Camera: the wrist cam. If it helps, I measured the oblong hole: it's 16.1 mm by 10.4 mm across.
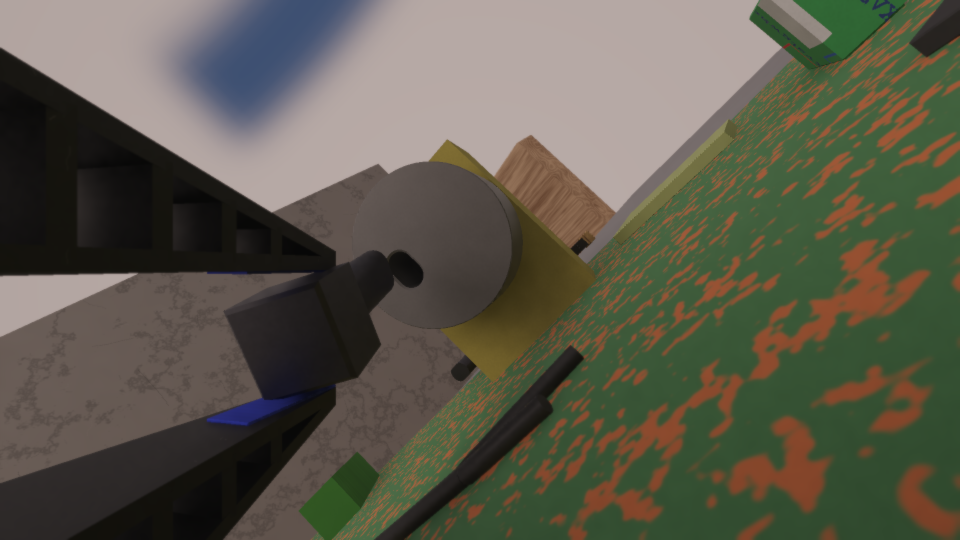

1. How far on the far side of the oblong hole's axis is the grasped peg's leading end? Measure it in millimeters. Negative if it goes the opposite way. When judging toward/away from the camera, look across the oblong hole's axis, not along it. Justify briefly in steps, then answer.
Tip at [376, 272], oblong hole at [405, 270]
Gap along the axis ≈ 24.3 mm
Pushed straight in, it lands at [402, 266]
Its miss has a component of 1.8 px to the far side
Scale that way ≈ 2.41 px/mm
Offset = 1.8 / 2.41 = 0.7 mm
Answer: 0.7
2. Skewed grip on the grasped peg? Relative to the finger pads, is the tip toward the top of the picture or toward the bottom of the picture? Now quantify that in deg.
Up, 13°
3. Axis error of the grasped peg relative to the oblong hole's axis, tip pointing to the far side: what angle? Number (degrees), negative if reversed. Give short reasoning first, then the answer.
Tip at [376, 272]
50 mm back along its center line: [318, 321]
If it were straight, that would be at [290, 292]
The difference has a component of 17.6 px to the near side
At about 3.71 px/mm, that's 17.6 / 3.71 = 4.7 mm
Its back end leans asin(4.7 / 50) = 5° that way, so its tip points to the far side
Answer: 5
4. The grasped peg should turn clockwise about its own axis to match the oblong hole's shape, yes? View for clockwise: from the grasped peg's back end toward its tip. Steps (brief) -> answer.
Across its tip, its midline runs from [368, 251] to [384, 293]
Matched to the oblong hole, that would run from [359, 257] to [394, 287]
So it's rolled about 30° clockwise
Answer: No
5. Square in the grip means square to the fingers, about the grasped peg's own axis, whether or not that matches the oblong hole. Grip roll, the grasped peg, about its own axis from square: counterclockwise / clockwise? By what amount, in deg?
Counterclockwise, 17°
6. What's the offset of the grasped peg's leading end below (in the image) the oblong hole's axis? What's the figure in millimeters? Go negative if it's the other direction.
-1.5
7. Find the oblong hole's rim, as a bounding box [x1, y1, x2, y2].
[387, 251, 422, 288]
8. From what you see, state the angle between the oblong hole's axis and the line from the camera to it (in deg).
21°
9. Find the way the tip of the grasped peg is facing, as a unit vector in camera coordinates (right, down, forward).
[0.07, -0.22, 0.97]
